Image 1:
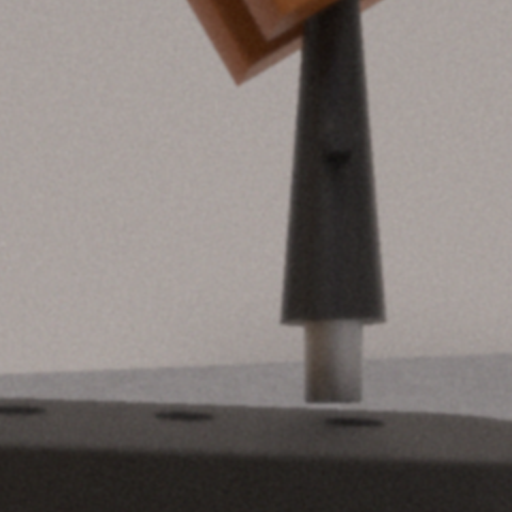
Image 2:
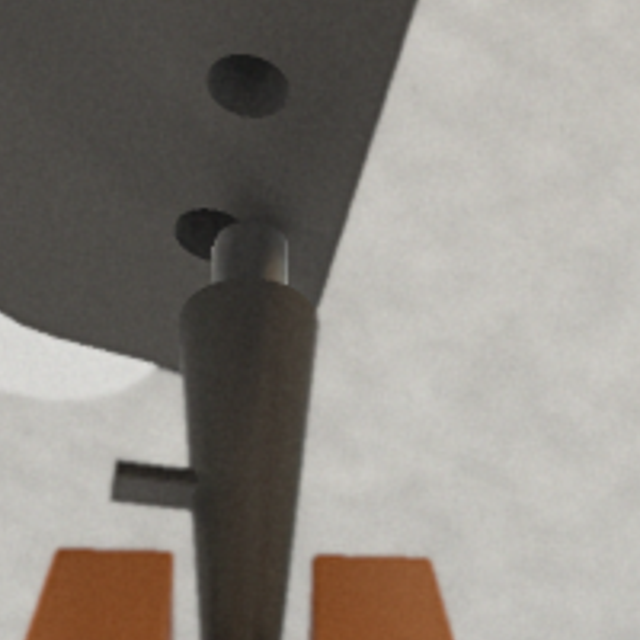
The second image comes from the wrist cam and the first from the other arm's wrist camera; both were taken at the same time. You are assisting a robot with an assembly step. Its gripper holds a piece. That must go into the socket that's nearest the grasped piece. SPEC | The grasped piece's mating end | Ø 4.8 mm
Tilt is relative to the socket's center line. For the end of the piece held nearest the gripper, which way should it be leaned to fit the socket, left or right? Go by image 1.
right
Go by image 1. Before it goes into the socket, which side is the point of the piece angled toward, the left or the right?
It's angled toward the right.
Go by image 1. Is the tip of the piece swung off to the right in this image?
Yes.
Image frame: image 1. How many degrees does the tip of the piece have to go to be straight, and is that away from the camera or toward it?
9°, away from the camera
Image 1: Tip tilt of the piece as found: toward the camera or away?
As found, the tip is tilted 9° toward the camera.
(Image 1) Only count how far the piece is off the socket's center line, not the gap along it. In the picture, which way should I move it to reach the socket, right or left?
right
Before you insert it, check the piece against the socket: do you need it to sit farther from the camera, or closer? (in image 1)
Closer
